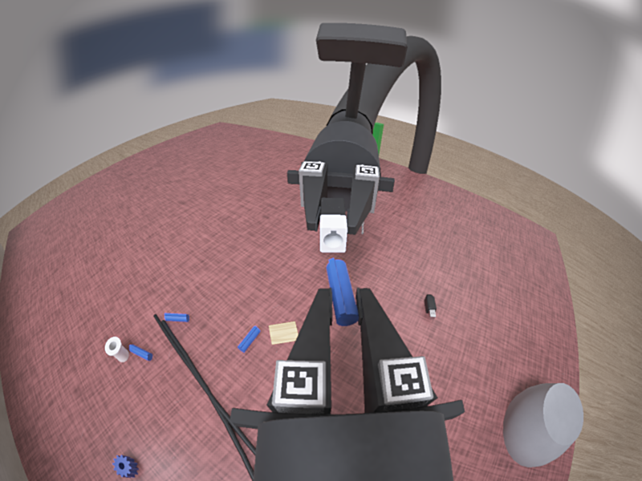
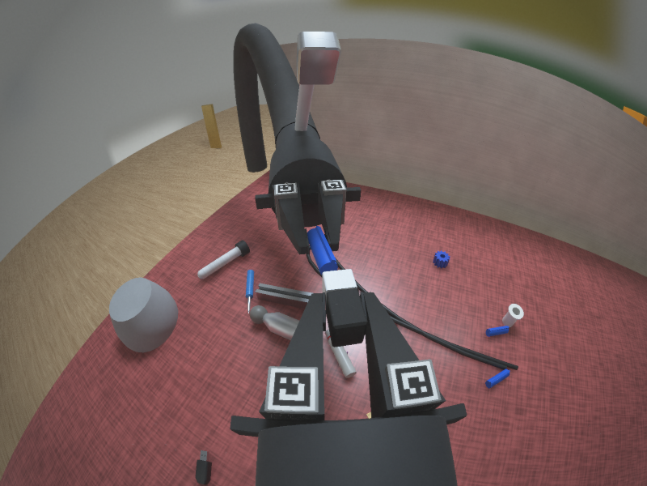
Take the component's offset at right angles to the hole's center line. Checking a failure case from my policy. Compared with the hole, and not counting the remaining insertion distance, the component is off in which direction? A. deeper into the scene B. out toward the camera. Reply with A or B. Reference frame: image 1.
A

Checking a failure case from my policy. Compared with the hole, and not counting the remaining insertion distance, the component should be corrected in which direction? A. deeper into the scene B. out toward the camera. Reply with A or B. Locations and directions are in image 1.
B

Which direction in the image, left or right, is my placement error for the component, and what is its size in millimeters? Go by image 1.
Right, 1.2 mm

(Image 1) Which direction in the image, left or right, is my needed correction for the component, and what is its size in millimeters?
Left, 1.2 mm

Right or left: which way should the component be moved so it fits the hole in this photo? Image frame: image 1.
left

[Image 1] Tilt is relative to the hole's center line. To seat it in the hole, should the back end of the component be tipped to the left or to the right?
left

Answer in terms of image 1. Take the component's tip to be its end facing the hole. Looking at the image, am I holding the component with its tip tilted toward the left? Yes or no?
Yes

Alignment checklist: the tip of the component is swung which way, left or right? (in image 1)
left

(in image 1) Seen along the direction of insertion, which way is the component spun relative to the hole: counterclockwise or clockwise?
It's spun counterclockwise.

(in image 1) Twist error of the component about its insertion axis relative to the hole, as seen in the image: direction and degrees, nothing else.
counterclockwise 24.1°
